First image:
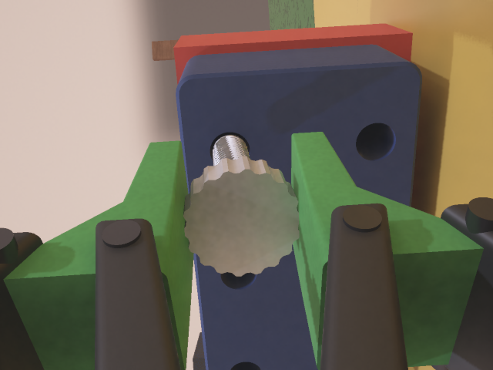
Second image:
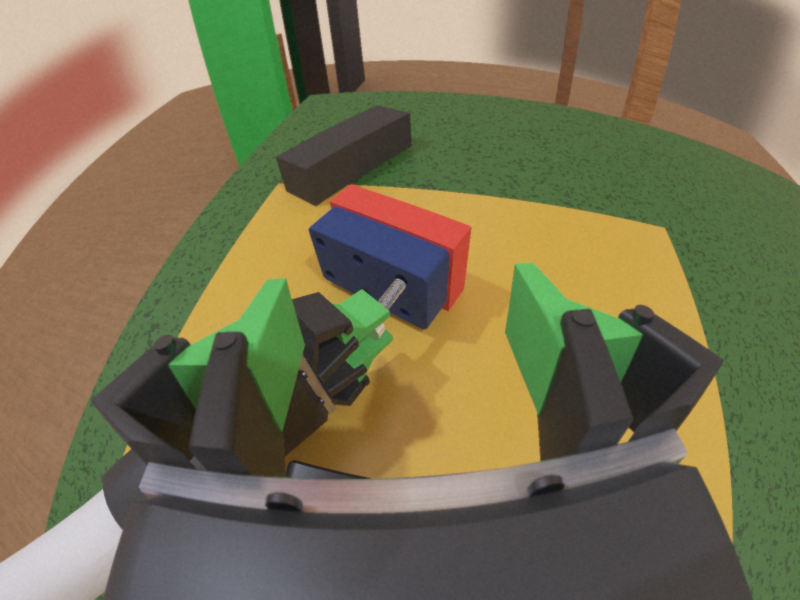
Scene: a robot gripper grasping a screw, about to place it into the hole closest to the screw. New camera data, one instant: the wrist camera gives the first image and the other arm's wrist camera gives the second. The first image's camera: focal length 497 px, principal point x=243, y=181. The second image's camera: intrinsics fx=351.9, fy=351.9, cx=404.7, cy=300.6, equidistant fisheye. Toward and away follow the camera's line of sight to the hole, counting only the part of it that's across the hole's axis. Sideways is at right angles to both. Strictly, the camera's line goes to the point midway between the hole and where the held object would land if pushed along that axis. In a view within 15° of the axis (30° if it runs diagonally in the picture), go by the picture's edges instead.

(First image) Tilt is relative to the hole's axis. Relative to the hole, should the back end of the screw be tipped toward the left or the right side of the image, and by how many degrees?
Toward the left side, 3 degrees

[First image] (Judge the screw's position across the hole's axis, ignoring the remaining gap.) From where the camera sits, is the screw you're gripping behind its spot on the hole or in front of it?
In front
